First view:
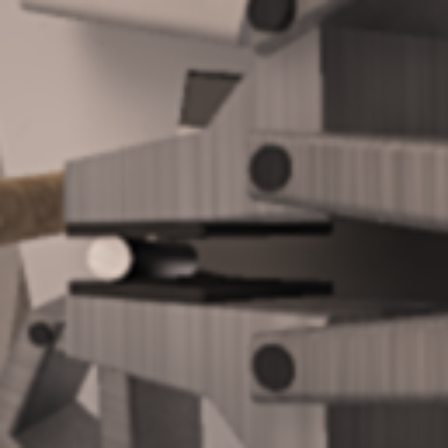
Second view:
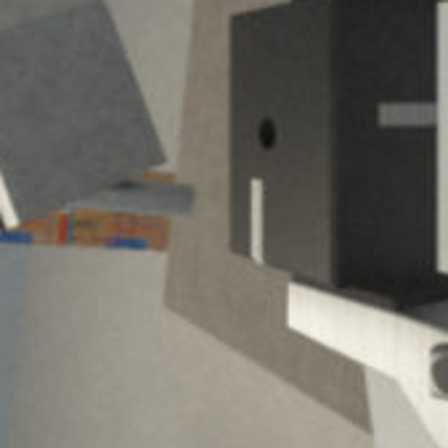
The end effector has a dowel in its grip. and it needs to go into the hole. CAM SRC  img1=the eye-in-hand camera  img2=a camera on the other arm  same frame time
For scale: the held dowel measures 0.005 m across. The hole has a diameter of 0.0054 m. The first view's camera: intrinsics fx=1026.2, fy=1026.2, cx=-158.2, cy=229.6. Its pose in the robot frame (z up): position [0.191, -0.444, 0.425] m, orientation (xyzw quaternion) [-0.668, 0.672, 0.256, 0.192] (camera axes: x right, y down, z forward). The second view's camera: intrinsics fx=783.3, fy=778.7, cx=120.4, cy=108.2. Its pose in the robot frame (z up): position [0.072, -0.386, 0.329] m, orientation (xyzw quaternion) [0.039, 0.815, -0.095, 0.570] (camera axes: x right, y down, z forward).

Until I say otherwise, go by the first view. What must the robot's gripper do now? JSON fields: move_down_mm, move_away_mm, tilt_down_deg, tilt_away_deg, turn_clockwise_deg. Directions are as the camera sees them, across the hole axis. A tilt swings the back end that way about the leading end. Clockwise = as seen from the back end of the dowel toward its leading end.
{"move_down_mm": -7.4, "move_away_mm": -13.0, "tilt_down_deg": 5, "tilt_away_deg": 10, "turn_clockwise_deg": 0}
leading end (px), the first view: (180, 258)
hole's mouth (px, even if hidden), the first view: (312, 179)
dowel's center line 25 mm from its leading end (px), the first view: (120, 257)
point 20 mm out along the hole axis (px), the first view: (258, 187)
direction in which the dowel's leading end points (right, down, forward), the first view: [0.56, 0.03, 0.83]
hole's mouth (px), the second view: (267, 133)
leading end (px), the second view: (188, 201)
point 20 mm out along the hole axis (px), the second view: (156, 135)
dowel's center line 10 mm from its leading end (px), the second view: (120, 194)
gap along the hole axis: 20.1 mm
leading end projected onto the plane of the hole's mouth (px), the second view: (308, 196)
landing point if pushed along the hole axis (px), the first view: (238, 244)
